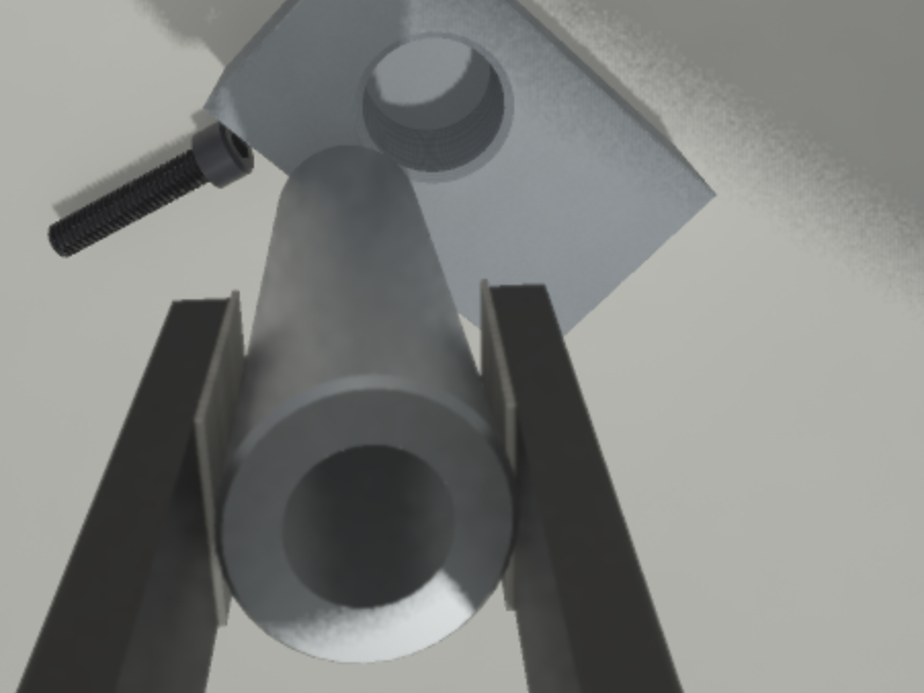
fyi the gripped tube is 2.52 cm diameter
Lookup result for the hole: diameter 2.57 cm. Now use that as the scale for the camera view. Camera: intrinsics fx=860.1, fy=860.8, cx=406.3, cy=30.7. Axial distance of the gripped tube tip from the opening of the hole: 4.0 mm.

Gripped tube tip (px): [348, 214]
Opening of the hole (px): [434, 109]
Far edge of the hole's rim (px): [435, 175]
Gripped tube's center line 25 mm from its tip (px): [351, 265]
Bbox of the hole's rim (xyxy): [362, 40, 505, 175]
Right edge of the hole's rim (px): [505, 106]
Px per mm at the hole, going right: 5.6
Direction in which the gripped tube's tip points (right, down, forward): [-0.09, -0.09, 0.99]
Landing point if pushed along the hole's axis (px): [348, 204]
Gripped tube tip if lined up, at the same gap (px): [435, 117]
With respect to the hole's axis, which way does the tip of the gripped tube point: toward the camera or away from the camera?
Away
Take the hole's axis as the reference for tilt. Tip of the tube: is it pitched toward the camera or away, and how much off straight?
Away, 10°
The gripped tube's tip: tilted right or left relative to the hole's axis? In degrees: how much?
Left, 4 deg
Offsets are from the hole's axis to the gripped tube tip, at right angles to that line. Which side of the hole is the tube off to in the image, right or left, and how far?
Left, 16.1 mm
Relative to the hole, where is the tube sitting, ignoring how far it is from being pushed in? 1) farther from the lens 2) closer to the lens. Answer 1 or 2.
1
